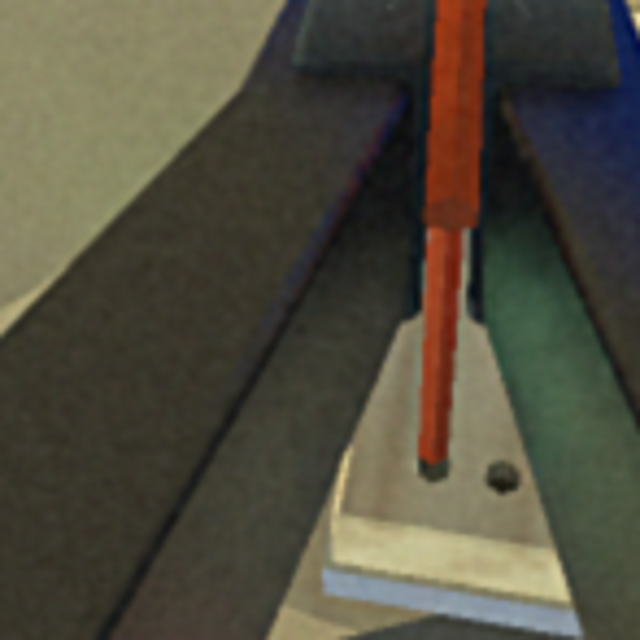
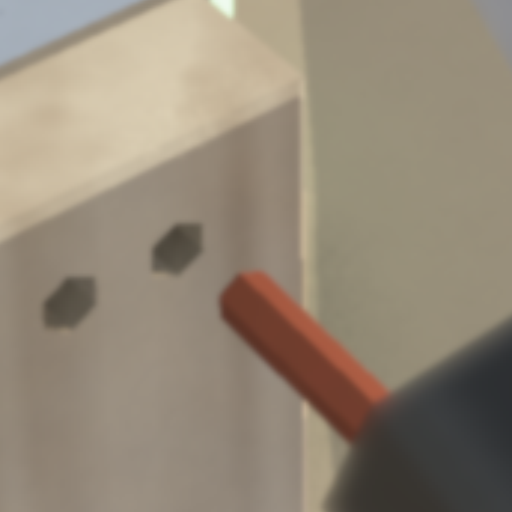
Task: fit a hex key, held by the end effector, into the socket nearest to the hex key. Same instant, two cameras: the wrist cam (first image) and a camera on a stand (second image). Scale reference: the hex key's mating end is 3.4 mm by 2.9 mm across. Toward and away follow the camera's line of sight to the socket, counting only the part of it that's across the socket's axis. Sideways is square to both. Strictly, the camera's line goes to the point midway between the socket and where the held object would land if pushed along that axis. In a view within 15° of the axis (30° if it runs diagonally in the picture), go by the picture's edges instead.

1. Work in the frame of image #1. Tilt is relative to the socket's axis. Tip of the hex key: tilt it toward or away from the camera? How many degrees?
Away, 3°
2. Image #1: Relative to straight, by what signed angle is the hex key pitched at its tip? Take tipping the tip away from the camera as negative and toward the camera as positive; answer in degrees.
+3°
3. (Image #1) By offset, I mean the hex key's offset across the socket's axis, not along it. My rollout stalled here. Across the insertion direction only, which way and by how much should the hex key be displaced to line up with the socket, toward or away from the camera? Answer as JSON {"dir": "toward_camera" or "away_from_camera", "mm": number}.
{"dir": "away_from_camera", "mm": 1.1}
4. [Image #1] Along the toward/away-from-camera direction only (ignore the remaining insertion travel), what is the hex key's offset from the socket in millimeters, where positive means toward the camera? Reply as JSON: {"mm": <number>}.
{"mm": 1.1}
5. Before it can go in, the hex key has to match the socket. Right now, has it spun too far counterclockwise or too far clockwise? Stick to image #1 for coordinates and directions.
counterclockwise
